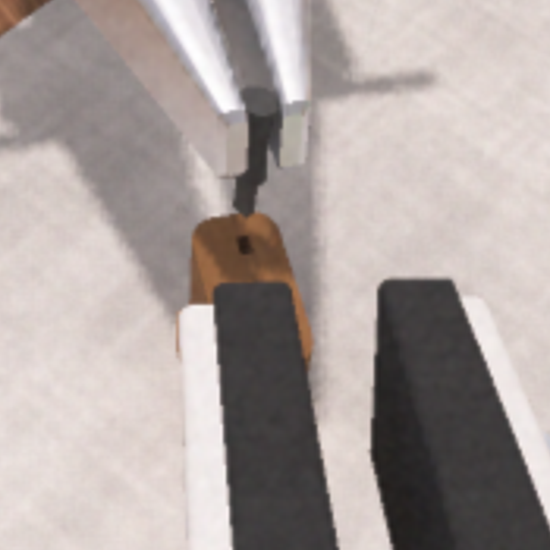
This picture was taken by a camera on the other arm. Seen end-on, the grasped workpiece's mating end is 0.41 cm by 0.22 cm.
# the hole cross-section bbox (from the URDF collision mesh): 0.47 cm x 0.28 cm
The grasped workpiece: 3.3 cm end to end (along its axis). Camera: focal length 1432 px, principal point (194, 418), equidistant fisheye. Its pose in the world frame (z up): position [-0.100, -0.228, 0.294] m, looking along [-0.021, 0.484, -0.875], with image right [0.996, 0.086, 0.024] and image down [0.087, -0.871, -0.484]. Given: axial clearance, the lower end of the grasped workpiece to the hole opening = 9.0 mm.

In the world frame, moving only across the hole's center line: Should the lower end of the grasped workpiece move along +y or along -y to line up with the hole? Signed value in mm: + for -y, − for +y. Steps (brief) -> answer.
Move right ≈ 0.9 mm, along [1.00, 0.00, 0.00]
Move to the far side ≈ -2.2 mm, along [0.00, 1.00, 0.00]
y: 0.9 × 0.0 + -2.2 × 1.0 = -2.2 mm
Answer: 2.2
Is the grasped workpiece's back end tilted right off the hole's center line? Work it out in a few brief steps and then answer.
Bottom at (243, 210)
30 mm back along its center line: (257, 112)
If it were straight, that would be at (251, 114)
The difference has a component of 5.4 px right
At about 5.34 px/mm, that's 5.4 / 5.34 = 1.0 mm
Its back end leans asin(1.0 / 30) = 2° that way, so its bottom points left
Answer: Yes
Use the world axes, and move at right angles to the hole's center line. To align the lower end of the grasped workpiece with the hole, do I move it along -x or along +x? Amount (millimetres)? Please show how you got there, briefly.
Move right ≈ 0.9 mm, along [1.00, 0.00, 0.00]
Move to the far side ≈ -2.2 mm, along [0.00, 1.00, 0.00]
x: 0.9 × 1.0 + -2.2 × 0.0 = 0.9 mm
Answer: +x, 0.9 mm
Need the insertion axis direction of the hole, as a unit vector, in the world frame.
[0.00, 0.00, -1.00]
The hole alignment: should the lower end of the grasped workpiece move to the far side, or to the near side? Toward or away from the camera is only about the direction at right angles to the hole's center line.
Near side
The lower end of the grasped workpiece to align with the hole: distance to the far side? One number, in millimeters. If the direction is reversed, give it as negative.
-2.2
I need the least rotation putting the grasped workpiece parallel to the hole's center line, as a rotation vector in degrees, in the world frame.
[1, -2, 0]
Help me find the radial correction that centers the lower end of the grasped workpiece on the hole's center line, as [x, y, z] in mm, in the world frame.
[0.9, -2.2, 0.0]
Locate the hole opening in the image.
(244, 245)
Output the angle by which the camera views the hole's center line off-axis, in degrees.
36 degrees
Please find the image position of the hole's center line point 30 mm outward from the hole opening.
(252, 153)
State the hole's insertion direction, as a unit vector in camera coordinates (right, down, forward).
[-0.02, 0.48, 0.87]
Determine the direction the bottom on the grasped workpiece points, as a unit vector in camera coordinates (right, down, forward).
[-0.06, 0.49, 0.87]
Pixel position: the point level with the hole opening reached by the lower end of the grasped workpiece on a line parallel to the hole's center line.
(241, 236)
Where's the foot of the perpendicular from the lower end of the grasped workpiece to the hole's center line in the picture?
(246, 219)
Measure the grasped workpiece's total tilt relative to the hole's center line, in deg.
2 degrees
